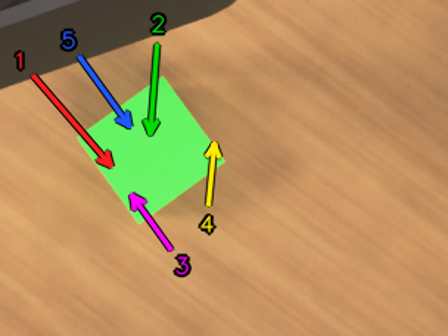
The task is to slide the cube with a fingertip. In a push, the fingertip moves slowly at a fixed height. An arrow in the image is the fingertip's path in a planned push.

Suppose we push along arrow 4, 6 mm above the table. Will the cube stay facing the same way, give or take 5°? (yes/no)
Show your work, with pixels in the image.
The push goes from (208, 204) to (214, 144).
In the image, it goes mostly up.
The center of mass is at (150, 150).
The push's line passes right of the center of mass.
Pushing up, right of the center of mass, turns it counterclockwise.
Answer: no
